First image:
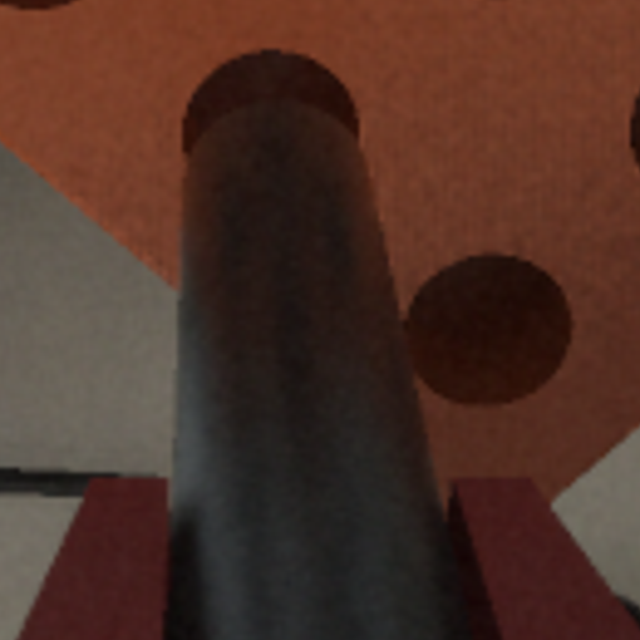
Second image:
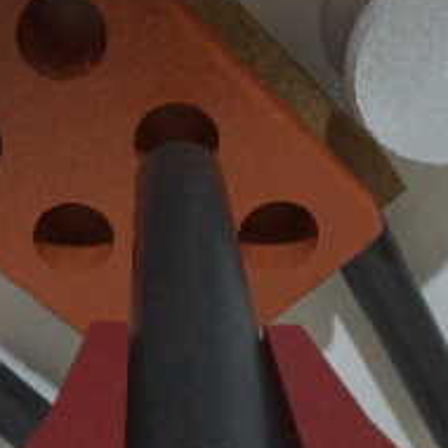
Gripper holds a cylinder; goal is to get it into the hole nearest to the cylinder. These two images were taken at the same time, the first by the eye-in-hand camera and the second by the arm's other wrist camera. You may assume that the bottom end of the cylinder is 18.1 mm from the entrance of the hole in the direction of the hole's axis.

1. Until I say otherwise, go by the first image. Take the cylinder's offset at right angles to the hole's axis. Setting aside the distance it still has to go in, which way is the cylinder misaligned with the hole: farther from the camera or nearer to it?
Nearer

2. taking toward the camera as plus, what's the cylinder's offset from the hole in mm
+1.0 mm

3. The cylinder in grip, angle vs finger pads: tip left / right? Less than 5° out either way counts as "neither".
neither

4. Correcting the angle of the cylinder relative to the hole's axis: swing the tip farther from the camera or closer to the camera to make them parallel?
Farther

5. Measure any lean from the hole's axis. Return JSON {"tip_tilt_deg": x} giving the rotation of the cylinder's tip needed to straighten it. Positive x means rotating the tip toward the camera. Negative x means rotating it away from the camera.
{"tip_tilt_deg": -2}
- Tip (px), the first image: (276, 188)
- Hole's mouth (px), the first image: (270, 136)
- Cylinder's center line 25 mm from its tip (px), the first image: (287, 308)
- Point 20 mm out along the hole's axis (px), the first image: (277, 205)
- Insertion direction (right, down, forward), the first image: [-0.02, -0.39, 0.92]
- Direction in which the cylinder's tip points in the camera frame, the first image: [-0.02, -0.42, 0.91]
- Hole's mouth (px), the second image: (176, 143)
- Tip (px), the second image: (179, 183)
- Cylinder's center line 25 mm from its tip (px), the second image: (185, 240)
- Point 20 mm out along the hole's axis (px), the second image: (180, 183)
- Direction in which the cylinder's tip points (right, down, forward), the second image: [-0.02, -0.42, 0.91]
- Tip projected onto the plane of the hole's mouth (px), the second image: (176, 147)
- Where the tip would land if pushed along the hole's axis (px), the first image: (270, 127)

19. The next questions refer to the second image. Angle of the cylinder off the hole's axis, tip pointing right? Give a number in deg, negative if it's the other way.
0

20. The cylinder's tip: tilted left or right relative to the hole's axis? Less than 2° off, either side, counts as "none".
none
